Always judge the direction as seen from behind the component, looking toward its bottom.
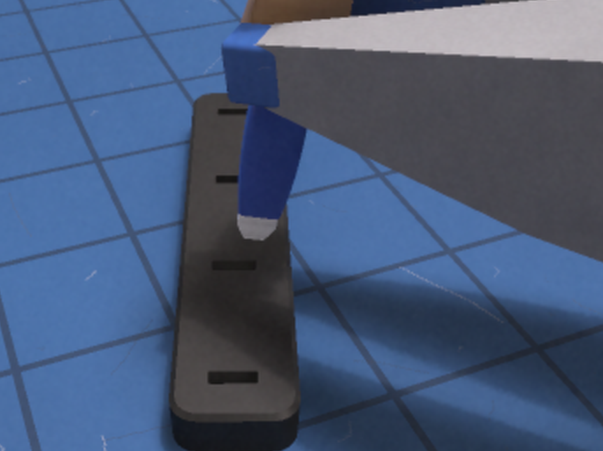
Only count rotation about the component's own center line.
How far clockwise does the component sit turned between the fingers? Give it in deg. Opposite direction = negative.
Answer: -25

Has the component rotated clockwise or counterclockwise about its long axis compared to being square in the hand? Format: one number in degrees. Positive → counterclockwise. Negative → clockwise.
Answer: 25
